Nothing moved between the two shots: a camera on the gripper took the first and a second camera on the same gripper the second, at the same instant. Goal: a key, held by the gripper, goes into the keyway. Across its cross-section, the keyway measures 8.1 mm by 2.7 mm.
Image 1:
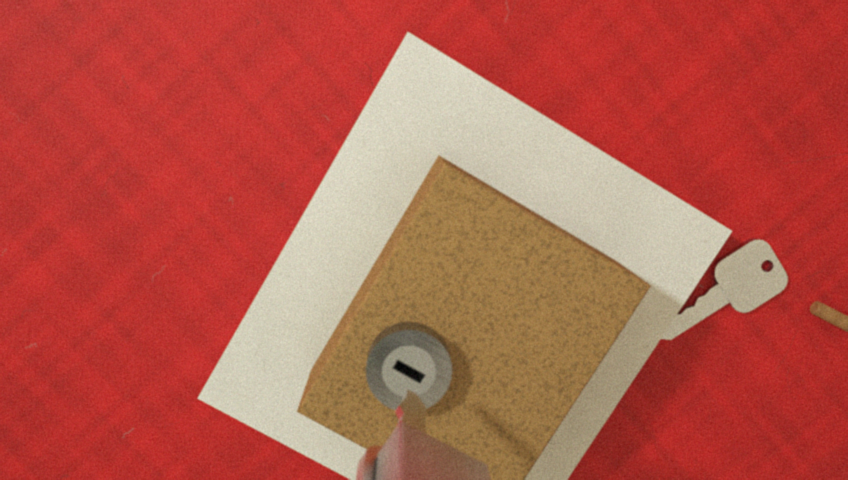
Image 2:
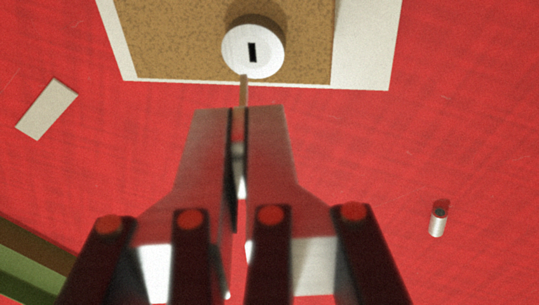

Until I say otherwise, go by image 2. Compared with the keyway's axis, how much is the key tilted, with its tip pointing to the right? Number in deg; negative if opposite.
-8
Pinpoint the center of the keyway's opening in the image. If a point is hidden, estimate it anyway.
(252, 52)
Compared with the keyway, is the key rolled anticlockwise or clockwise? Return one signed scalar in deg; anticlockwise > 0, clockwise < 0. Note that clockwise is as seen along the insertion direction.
0
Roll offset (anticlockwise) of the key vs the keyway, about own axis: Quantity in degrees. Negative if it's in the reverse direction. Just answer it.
0
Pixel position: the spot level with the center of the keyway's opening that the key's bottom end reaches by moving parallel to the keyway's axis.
(252, 52)
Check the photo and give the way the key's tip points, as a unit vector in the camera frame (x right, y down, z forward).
[-0.02, -0.65, 0.76]
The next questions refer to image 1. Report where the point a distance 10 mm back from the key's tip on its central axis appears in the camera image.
(408, 420)
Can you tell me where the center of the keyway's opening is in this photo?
(408, 371)
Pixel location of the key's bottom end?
(409, 394)
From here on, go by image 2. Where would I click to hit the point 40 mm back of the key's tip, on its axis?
(241, 165)
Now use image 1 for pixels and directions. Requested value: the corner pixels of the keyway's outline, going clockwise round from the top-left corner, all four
(397, 359), (425, 374), (420, 383), (392, 368)
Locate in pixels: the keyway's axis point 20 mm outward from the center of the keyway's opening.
(409, 404)
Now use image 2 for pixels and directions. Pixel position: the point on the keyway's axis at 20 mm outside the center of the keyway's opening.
(241, 89)
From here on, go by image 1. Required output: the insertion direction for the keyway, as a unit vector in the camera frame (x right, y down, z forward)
[-0.03, -0.16, 0.99]
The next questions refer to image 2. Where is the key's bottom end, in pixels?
(244, 78)
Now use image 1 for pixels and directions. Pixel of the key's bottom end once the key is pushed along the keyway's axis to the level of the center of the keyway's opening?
(409, 371)
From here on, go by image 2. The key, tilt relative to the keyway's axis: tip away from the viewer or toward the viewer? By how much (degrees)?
Away, 7°
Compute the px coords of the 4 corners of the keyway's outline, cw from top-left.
(247, 42), (255, 42), (257, 62), (249, 62)
